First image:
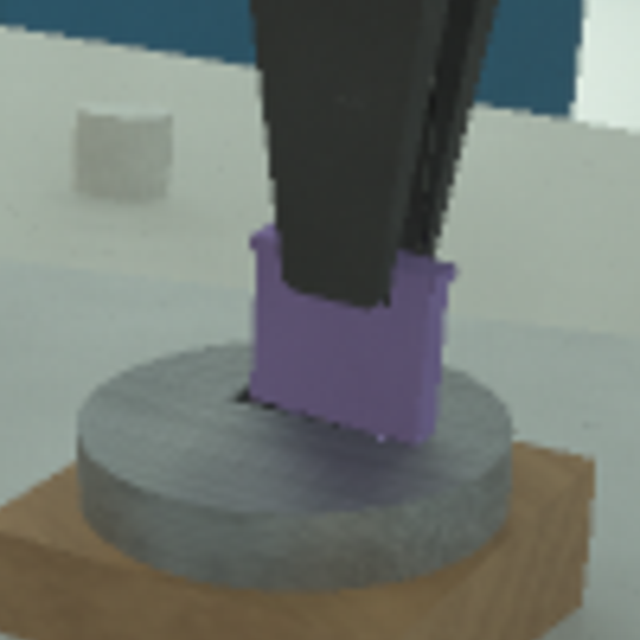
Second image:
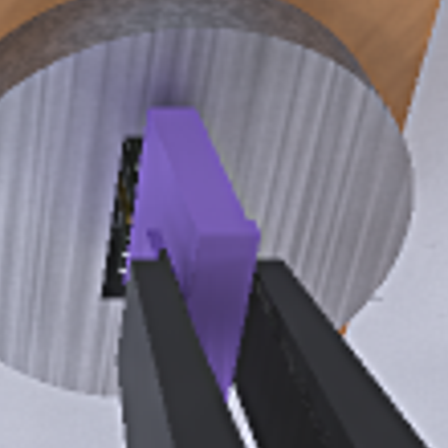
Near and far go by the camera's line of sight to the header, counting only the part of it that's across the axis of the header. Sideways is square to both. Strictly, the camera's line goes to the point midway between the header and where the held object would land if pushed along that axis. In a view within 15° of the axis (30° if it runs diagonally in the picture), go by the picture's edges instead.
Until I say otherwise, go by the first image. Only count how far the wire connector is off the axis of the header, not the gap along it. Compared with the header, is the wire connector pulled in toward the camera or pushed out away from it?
Pulled in
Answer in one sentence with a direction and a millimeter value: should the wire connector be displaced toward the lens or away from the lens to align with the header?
It should be displaced 3.6 mm away from the lens.
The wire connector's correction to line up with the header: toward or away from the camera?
Away
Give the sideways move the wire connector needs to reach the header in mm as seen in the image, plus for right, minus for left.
-2.9 mm
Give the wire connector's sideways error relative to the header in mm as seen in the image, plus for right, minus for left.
+2.9 mm
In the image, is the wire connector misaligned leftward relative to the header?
No
